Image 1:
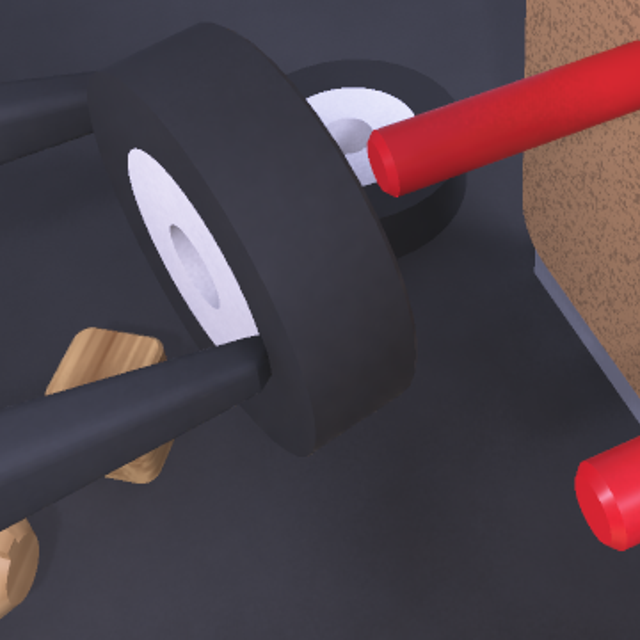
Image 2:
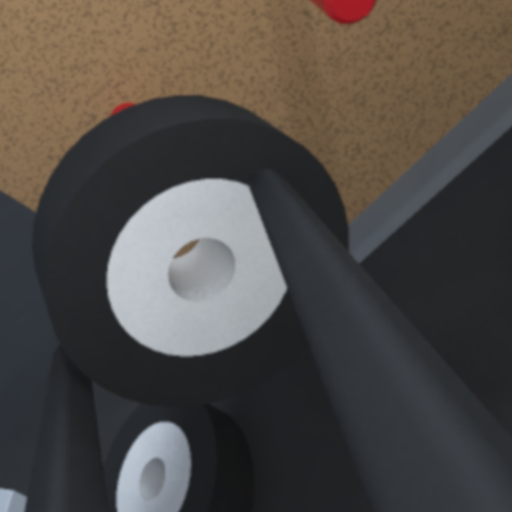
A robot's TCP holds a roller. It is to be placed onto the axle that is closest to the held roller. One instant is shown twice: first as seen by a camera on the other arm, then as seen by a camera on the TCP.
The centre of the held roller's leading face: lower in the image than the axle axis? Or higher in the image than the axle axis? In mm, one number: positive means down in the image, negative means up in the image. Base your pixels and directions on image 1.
+1.8
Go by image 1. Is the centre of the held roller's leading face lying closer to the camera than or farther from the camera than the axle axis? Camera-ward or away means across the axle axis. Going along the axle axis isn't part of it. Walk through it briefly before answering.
Image 1: leading end at (295, 209), axle at (377, 166)
Image 2: leading end at (172, 230), axle at (154, 211)
Let g be the gap along the axis, d the offset away from image 1's camera, and s the offset downward in image 1
s ≈ 1.8 mm
In image 1 it looks 11.6 mm out along the axis: 0.97 g + 0.24 d = 11.6
In image 2 it looks 4.1 mm out along the axis: 0.58 g + 0.81 d + 0.1 s = 4.1
Solving: g = 13.1 mm, d = -4.5 mm
So: Closer
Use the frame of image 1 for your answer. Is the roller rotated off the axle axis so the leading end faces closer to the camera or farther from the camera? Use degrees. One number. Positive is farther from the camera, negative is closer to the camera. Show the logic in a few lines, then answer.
If it were straight, the roller would be seen about 80° from end-on
It's seen about 73° from end-on
Its tail end leans 80 - 73 = 7° closer to the camera, so its leading end points farther from the camera
So: +7
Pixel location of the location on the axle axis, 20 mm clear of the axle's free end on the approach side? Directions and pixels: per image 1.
(235, 216)
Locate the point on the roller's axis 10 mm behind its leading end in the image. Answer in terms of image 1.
(227, 247)
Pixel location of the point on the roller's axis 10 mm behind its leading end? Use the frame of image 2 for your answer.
(191, 256)
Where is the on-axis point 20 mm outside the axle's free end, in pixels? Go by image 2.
(172, 275)
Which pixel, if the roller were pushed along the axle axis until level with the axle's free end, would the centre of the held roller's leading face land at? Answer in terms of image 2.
(160, 191)
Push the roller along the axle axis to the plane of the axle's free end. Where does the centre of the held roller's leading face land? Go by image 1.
(389, 176)
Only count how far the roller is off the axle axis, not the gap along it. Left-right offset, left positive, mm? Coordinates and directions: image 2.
-2.3 mm
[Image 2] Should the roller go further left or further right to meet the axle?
left
